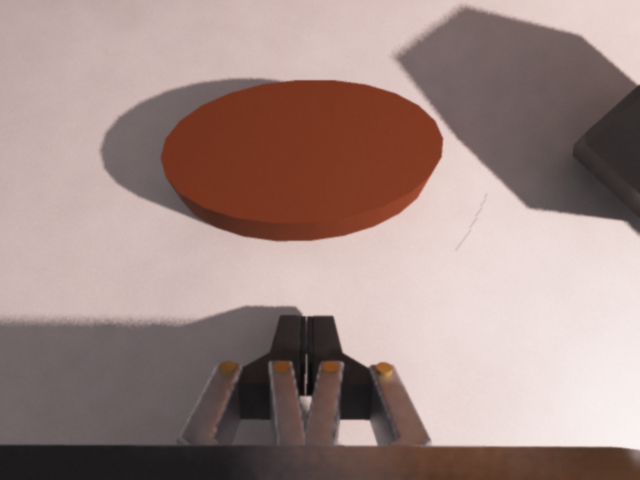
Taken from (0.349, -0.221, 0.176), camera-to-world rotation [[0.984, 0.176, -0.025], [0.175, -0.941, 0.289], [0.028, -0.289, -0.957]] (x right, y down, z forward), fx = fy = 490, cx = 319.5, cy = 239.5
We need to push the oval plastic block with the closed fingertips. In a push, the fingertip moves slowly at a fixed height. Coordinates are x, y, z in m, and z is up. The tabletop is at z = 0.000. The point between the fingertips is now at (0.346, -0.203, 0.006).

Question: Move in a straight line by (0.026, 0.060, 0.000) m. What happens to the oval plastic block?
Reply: It slides, and turns counterclockwise by about 20° (seen from above).

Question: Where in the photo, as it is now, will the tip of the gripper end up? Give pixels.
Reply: (404, 184)

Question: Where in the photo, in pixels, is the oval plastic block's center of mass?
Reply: (304, 161)

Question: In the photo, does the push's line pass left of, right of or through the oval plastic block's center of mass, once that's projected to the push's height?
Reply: Right of it
